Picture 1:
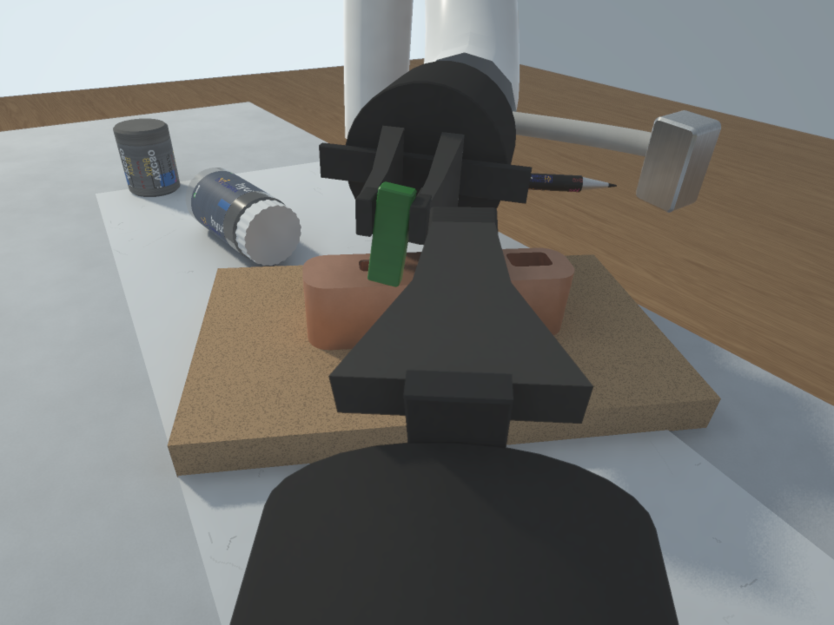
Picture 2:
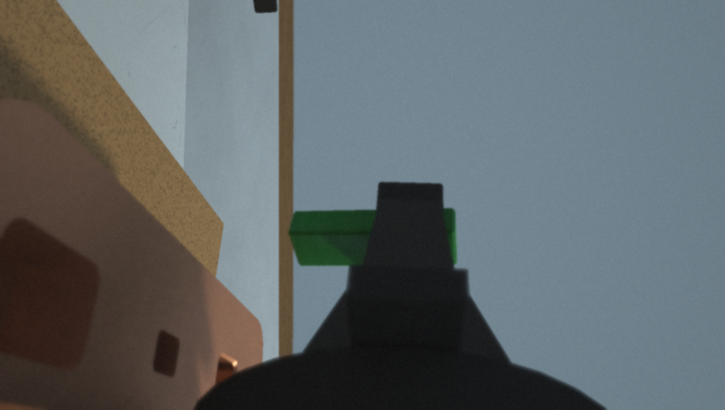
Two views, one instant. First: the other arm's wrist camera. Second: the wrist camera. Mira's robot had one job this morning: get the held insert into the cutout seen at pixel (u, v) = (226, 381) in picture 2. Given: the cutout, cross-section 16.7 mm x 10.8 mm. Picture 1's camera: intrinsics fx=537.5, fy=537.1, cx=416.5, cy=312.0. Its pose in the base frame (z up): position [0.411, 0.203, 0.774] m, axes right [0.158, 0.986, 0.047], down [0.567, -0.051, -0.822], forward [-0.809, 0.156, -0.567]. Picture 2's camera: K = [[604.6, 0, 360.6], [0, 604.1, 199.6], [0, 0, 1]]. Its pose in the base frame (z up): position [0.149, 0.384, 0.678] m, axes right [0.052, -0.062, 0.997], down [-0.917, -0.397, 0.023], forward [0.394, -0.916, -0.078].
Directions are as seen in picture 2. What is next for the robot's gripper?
Tilt the held insert's tail end 6° away from the viewer, pivoting on its leading end. Roll it 22° anticlockwise, as seen from its tail end. Shift the held insert 38 mm toward the bottom of the picture and 9 mm toward the viewer. Then slide it straight in.
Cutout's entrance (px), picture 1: (376, 264)
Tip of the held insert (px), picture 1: (384, 280)
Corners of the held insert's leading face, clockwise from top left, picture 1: (373, 272), (400, 279), (396, 287), (368, 280)
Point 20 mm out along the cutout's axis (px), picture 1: (376, 230)
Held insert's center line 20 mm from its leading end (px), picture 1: (390, 240)
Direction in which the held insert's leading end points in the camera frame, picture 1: [-0.15, 0.82, 0.55]
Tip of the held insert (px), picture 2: (295, 238)
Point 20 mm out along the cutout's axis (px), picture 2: (304, 384)
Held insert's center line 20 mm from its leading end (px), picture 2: (367, 238)
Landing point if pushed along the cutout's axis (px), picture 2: (245, 237)
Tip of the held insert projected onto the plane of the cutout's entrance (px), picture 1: (384, 306)
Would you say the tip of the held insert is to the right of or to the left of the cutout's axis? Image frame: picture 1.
Right
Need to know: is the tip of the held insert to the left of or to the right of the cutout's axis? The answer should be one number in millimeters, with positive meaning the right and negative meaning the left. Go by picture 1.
4
